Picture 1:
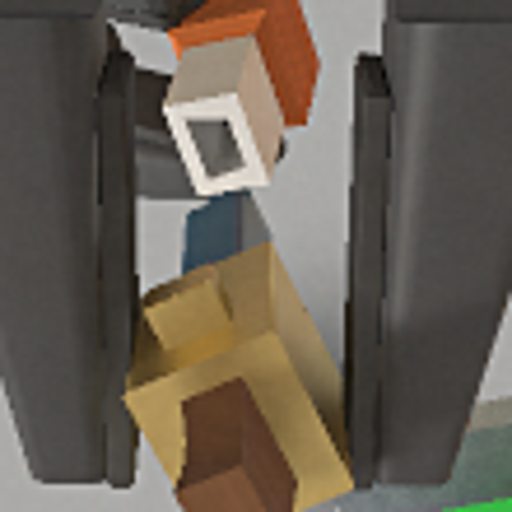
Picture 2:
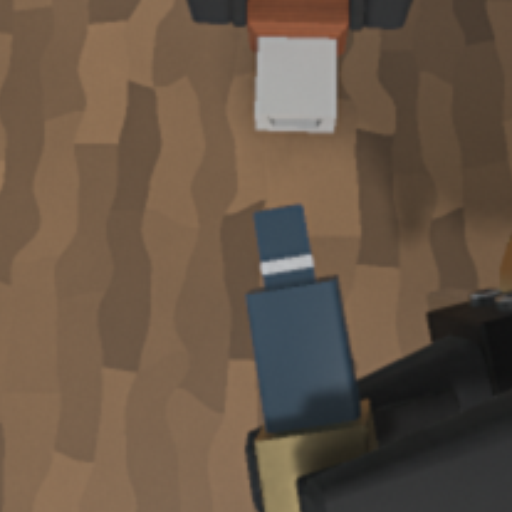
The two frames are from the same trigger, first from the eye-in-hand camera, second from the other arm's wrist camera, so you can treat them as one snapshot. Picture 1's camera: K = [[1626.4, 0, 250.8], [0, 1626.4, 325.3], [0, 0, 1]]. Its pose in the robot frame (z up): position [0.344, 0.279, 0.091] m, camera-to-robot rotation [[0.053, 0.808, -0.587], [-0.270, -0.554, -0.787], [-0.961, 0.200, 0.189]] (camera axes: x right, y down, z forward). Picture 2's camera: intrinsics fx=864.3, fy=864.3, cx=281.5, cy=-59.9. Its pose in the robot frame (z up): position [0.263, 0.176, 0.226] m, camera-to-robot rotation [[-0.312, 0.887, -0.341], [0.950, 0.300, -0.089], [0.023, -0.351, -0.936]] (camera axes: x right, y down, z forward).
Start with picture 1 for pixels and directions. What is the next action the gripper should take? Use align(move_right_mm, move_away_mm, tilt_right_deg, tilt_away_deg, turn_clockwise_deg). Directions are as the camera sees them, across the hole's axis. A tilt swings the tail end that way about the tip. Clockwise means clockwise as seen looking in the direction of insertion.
align(-3.8, 0.4, -5, 17, 8)
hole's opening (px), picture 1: [216, 146]
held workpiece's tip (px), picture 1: [242, 217]
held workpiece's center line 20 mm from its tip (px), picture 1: [241, 319]
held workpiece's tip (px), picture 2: [279, 207]
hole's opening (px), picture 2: [295, 123]
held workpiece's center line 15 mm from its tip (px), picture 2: [301, 338]
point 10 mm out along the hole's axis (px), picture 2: [293, 206]
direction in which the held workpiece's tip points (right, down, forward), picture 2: [-0.17, -0.95, 0.26]
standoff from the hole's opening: 9 mm
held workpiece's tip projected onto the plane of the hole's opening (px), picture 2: [282, 131]
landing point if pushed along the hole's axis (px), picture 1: [259, 154]
